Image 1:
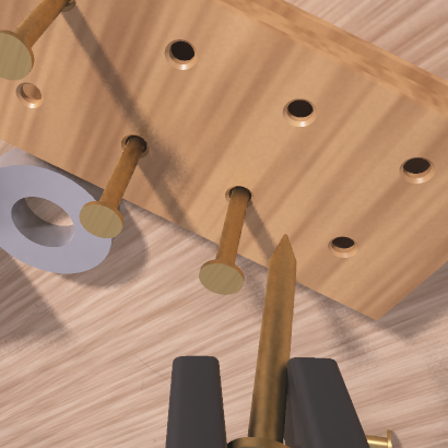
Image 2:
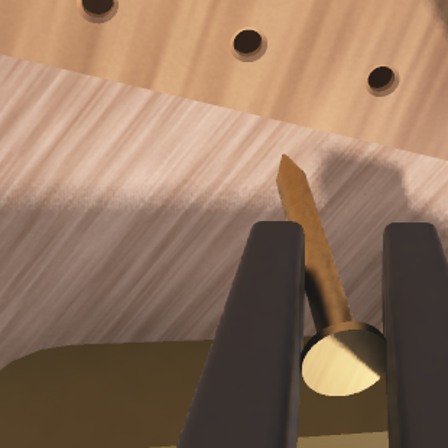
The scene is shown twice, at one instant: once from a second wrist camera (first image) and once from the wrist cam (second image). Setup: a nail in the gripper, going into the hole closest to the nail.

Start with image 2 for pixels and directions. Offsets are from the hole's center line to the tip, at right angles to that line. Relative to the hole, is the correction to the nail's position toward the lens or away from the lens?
Toward the lens
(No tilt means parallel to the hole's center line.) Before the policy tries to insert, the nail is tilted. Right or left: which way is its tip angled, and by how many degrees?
Right, 1.6 degrees
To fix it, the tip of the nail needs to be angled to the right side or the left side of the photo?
It needs to be angled to the left side.
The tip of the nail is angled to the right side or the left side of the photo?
It is angled to the right side.
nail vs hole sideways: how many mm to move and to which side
0.6 mm, right
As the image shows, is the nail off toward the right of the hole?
No
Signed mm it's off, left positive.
0.6 mm
